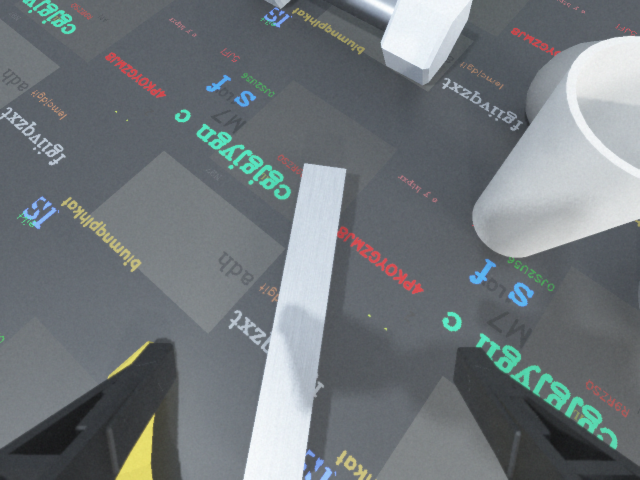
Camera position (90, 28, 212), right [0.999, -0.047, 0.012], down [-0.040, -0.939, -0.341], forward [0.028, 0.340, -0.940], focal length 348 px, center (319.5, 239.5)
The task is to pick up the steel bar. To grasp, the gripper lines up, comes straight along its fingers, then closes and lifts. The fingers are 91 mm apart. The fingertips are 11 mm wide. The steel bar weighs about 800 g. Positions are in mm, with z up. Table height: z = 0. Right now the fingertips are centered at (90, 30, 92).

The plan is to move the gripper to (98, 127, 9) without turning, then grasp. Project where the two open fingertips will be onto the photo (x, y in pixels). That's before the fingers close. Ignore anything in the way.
(251, 201) and (391, 204)

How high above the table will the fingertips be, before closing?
9 mm

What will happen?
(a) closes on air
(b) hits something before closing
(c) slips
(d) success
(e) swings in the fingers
e

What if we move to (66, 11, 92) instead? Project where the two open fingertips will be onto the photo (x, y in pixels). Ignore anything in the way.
(90, 429) and (388, 432)

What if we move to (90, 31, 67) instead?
(199, 356) and (430, 359)

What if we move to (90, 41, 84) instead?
(186, 326) and (440, 330)

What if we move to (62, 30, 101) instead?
(71, 364) and (375, 368)
